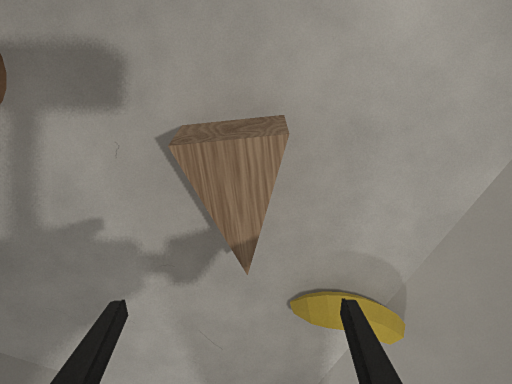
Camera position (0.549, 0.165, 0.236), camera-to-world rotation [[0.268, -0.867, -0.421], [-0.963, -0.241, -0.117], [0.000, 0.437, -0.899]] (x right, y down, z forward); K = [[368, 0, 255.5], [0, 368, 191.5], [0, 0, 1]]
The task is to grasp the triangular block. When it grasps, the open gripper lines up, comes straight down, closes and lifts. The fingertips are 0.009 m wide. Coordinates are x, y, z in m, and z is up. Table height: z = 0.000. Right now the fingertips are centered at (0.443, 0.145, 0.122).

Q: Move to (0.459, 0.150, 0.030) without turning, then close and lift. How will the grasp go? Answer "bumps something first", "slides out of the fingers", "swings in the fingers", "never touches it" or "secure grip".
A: secure grip

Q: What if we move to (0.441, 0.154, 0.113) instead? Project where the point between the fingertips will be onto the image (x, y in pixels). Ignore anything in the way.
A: (212, 290)

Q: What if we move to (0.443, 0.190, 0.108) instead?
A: (132, 260)

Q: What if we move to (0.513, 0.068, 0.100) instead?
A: (461, 180)

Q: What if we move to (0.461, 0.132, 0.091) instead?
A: (273, 236)

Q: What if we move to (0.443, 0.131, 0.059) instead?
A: (263, 231)

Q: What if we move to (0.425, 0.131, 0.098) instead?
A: (254, 304)

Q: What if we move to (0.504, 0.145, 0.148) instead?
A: (282, 210)

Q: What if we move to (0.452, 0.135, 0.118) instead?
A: (262, 289)
